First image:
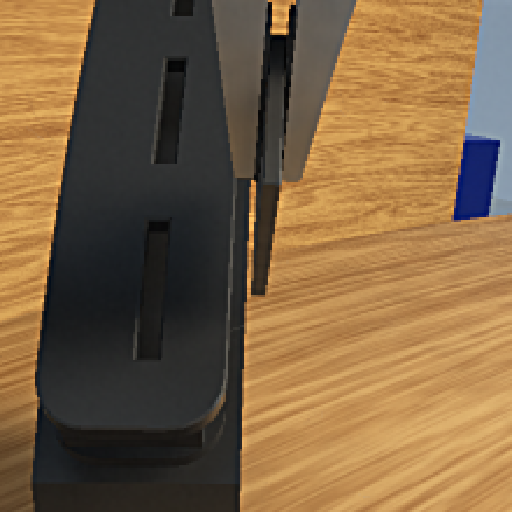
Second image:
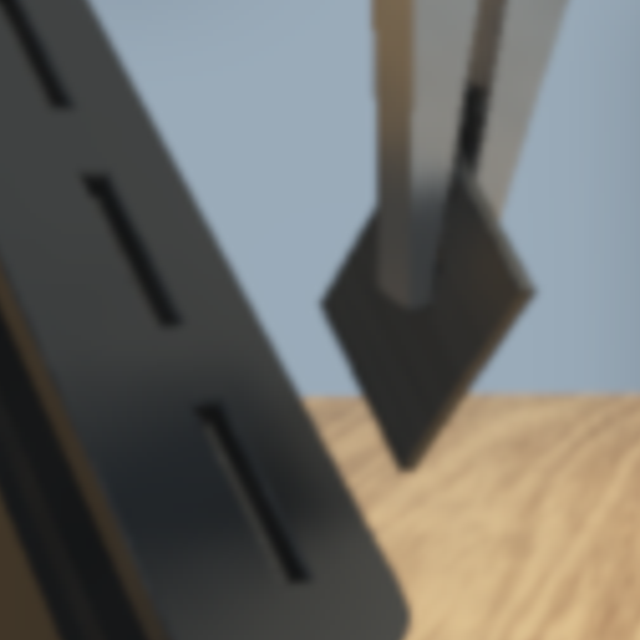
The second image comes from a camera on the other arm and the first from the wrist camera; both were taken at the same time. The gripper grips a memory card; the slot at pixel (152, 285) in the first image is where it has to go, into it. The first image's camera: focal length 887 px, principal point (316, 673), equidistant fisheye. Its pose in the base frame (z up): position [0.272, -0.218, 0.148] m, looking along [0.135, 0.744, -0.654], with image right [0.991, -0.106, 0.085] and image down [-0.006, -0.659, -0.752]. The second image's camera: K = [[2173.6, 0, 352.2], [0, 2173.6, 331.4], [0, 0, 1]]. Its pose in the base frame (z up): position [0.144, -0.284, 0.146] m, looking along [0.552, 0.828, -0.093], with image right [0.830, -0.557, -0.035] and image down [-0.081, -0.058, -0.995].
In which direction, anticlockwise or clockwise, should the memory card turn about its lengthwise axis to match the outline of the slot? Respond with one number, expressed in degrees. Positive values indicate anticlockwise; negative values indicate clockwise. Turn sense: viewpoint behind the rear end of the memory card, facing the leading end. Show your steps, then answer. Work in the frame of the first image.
Across its leading end, its midline runs from (254, 226) to (267, 227)
Matched to the slot, that would run from (254, 226) to (267, 227)
So it's rolled about 0°
So: 0
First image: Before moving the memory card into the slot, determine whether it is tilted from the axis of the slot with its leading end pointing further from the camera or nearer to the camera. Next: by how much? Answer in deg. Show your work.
Leading end at (260, 226)
30 mm back along its center line: (274, 113)
If it were straight, that would be at (275, 98)
The difference has a component of 14.5 px nearer to the camera
At about 5.77 px/mm, that's 14.5 / 5.77 = 2.5 mm
Its rear end leans asin(2.5 / 30) = 5° that way, so its leading end points further from the camera
So: further, 5 degrees
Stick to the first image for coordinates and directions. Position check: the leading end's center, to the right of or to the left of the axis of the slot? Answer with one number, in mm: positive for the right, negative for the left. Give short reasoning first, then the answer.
Leading end at (260, 226), slot at (152, 285)
Gap along the axis ≈ 5.6 mm
Pushed straight in, it lands at (258, 246)
Its miss has a component of 106.5 px to the right
Scale that way ≈ 6.45 px/mm
Offset = 106.5 / 6.45 = 16.5 mm
So: 16.5
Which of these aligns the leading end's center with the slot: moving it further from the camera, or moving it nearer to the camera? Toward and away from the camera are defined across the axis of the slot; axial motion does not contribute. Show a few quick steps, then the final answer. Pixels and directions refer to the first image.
The first image: leading end at (260, 226), slot at (152, 285)
The second image: leading end at (364, 387), slot at (251, 488)
Let g be the gap along the axis, d the offset away from the first image's camera, and s the offset to the right in the first image
s ≈ 16.5 mm
In the first image it looks 7.3 mm out along the axis: 0.51 g + 0.86 d - 0.1 s = 7.3
In the second image it looks 6.5 mm across the axis (right is positive): -0.72 d + 0.7 s = 6.5
Solving: g = 5.7 mm, d = 7.0 mm
So: nearer
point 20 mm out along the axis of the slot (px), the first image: (144, 212)
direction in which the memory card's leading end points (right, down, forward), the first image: [-0.11, 0.01, 0.99]
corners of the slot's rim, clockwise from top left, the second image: (194, 403), (221, 400), (310, 578), (283, 582)
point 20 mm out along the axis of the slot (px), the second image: (311, 365)
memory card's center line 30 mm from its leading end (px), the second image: (473, 213)
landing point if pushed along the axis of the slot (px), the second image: (347, 419)
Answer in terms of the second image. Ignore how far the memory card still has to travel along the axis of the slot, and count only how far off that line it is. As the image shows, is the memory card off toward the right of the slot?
Yes
